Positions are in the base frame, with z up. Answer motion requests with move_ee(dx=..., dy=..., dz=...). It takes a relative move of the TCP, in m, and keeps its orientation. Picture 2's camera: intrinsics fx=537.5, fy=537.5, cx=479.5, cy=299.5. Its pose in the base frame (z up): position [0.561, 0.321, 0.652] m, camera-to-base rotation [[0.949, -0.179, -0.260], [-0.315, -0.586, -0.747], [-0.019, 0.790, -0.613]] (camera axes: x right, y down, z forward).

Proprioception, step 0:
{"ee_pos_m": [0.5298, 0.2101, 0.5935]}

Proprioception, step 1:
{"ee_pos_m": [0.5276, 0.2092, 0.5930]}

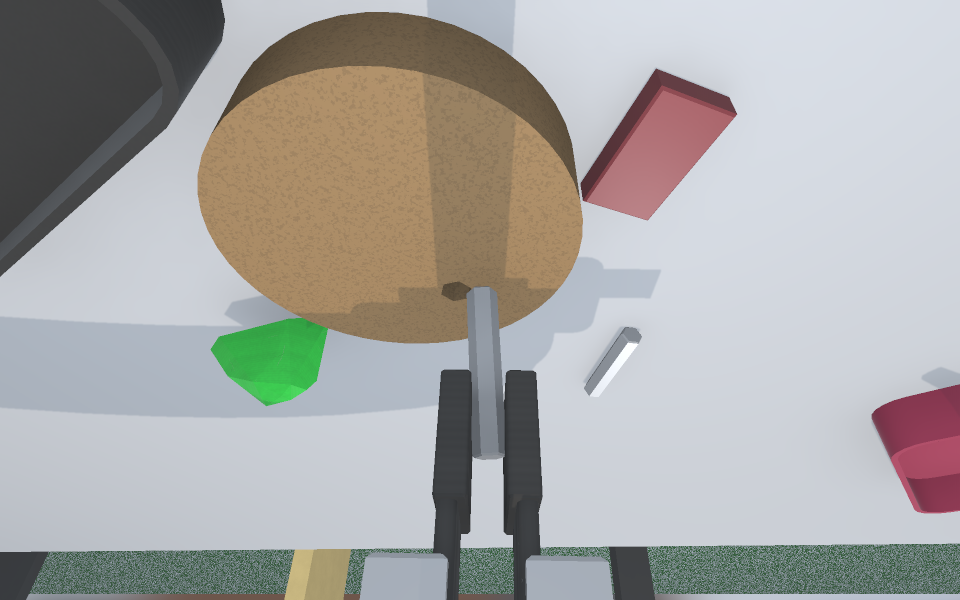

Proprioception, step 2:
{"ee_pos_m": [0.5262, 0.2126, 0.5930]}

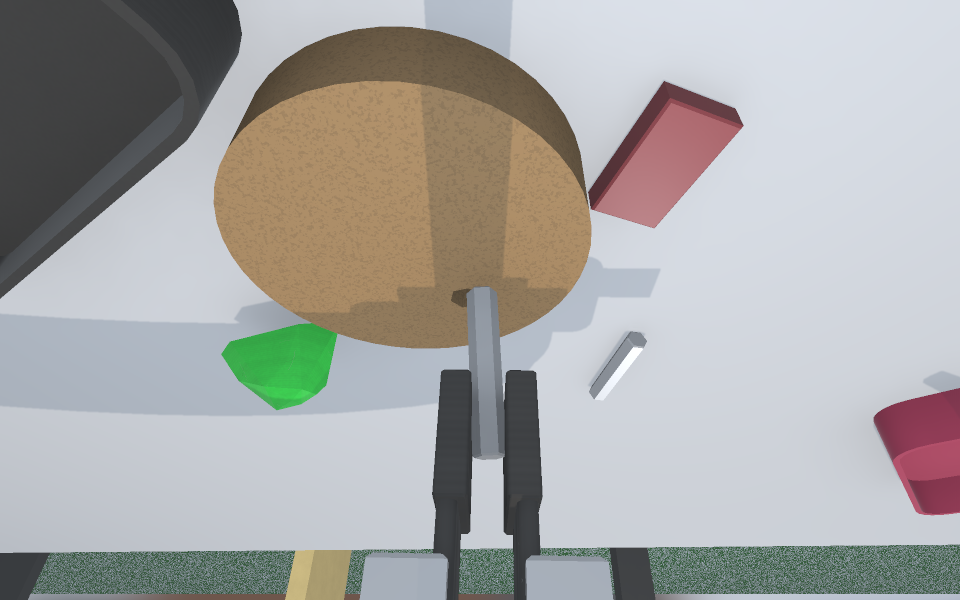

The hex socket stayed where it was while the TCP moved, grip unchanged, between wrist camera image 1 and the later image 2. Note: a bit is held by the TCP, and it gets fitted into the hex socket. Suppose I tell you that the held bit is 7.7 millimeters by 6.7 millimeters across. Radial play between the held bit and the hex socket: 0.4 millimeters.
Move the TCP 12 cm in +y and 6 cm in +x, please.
move_ee(dx=0.0600, dy=0.1200, dz=0.0000)
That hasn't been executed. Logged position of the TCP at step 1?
[0.5276, 0.2092, 0.5930]
